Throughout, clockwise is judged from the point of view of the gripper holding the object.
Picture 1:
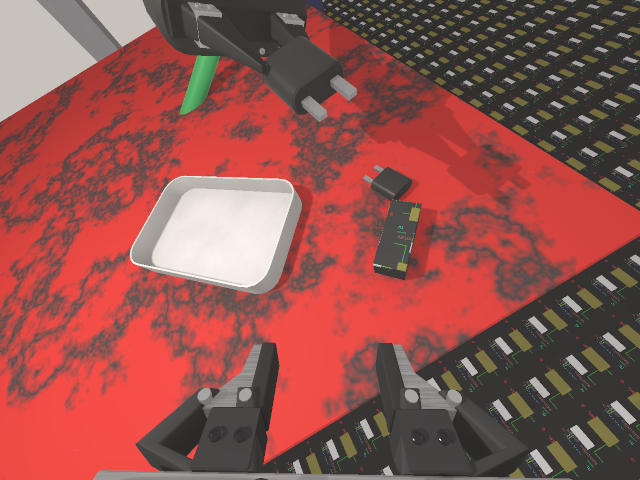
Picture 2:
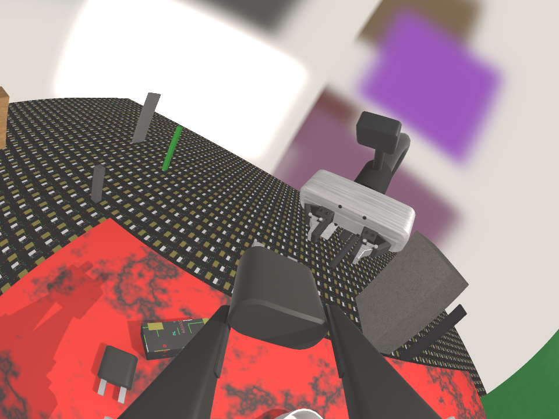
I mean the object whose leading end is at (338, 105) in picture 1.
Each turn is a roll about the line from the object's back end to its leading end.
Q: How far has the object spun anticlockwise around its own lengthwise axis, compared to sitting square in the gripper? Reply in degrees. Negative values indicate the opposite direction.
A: -29
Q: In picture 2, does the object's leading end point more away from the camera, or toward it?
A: Away
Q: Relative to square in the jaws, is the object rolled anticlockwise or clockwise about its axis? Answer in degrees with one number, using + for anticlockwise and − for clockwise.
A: -29
